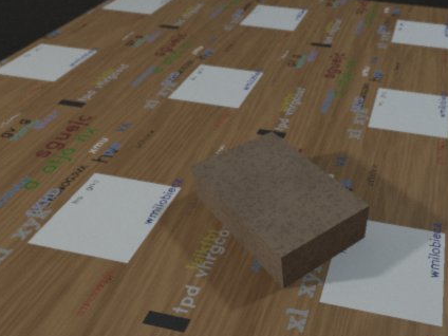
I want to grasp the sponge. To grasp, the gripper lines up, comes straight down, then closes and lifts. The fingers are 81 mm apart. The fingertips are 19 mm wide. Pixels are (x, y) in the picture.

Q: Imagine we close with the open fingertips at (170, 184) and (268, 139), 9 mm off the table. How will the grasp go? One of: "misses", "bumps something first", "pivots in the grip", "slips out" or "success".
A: misses
